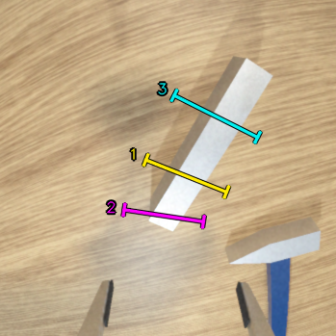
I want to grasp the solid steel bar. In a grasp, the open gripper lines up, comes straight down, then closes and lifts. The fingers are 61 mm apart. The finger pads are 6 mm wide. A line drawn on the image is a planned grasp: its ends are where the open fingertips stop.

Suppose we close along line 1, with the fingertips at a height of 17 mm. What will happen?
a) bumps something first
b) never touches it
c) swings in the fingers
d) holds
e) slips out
d
